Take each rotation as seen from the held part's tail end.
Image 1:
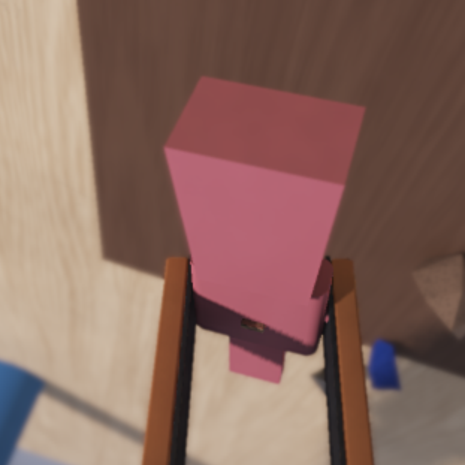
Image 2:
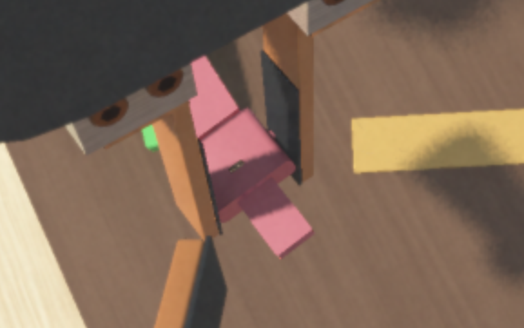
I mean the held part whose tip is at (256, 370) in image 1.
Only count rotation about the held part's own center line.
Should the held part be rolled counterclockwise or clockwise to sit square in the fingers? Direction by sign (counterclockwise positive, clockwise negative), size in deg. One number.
15.0

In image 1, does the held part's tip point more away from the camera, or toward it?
Away
